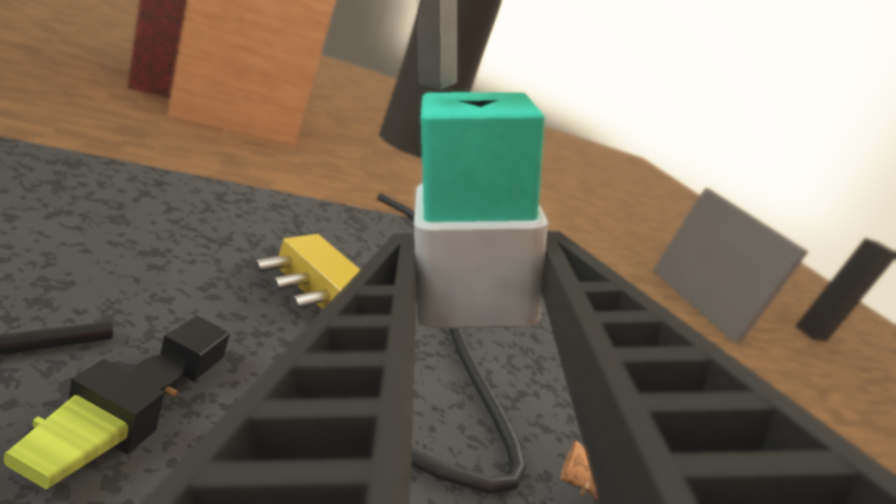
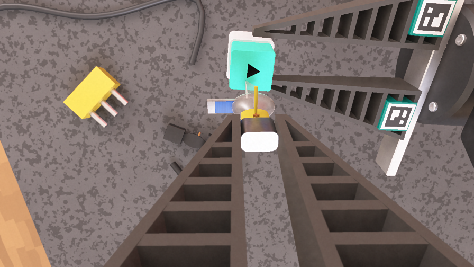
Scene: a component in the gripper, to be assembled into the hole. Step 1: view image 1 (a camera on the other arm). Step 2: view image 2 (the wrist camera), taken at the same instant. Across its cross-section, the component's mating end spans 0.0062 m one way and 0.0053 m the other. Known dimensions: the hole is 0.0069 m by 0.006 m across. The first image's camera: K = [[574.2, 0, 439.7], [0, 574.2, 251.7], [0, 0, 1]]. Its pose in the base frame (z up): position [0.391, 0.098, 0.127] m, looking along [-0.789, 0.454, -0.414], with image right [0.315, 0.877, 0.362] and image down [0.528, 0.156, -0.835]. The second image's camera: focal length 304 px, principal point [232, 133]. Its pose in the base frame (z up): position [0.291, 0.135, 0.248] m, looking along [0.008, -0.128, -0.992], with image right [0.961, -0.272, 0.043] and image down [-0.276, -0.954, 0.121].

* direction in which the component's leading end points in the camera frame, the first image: [0.01, 0.90, 0.44]

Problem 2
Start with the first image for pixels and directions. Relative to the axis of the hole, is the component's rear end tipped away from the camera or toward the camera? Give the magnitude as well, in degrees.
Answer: 1° toward
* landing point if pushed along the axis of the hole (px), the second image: [249, 84]
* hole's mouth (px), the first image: [478, 102]
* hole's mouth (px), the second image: [251, 71]
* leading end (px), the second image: [249, 86]
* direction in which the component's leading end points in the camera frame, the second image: [-0.02, -0.48, 0.88]
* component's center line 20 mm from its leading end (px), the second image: [252, 104]
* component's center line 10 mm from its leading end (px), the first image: [437, 17]
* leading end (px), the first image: [438, 85]
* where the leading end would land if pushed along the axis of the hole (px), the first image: [438, 102]
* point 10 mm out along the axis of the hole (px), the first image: [480, 35]
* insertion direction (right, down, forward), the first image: [0.01, 0.90, 0.43]
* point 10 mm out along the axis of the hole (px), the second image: [253, 78]

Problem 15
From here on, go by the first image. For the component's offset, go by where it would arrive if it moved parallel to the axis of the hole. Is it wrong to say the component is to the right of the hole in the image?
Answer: Yes

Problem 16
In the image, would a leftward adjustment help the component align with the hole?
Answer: No
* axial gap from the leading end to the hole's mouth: 2.6 mm
